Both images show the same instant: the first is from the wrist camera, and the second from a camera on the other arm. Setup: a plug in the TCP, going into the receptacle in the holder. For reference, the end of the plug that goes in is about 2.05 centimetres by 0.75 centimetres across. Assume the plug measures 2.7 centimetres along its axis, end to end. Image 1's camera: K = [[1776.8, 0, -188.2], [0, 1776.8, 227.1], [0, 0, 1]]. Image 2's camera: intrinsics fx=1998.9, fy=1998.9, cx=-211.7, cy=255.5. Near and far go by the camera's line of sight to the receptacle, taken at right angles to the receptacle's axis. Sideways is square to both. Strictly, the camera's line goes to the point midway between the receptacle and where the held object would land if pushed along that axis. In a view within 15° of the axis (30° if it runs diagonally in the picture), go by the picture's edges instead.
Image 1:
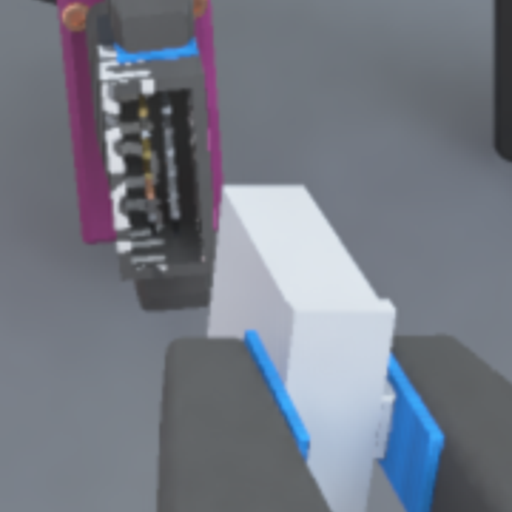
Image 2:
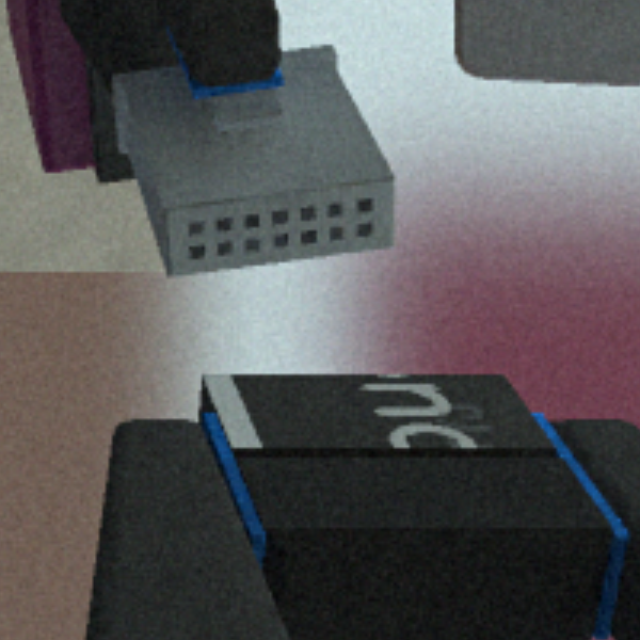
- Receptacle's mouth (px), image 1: (161, 180)
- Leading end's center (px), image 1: (251, 283)
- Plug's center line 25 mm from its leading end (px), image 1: (323, 419)
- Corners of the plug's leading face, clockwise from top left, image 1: (222, 185), (302, 184), (278, 376), (202, 377)
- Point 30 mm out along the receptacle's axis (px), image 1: (180, 310)
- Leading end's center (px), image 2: (280, 229)
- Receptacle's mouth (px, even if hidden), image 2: (345, 435)
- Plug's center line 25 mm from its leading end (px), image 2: (226, 103)
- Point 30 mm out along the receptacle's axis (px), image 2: (263, 278)
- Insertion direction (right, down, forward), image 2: [0.00, 0.40, -0.91]
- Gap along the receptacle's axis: 25.5 mm
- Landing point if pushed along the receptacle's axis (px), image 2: (353, 357)
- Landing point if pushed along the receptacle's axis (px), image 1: (226, 175)

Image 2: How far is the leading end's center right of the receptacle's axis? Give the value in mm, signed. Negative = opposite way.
3.4

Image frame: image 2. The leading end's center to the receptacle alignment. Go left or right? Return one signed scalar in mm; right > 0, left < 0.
-3.4

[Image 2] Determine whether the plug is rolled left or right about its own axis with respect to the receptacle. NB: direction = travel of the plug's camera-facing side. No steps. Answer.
Left

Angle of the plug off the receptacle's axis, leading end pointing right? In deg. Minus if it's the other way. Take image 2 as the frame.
-3

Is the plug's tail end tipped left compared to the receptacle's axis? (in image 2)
No

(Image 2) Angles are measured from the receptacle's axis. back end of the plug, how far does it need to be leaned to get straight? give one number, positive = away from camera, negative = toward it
+7°

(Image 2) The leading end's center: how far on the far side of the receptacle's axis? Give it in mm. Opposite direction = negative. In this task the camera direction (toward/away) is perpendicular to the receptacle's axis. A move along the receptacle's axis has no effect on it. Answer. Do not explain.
-6.0

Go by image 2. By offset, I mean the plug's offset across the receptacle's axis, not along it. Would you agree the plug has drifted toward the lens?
Yes

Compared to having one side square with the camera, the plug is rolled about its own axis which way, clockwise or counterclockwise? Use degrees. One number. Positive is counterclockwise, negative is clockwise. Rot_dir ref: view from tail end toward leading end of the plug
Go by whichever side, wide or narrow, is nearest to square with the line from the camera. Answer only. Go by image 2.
17

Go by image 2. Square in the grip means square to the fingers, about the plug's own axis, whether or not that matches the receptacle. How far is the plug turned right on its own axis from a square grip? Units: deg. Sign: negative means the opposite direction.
0
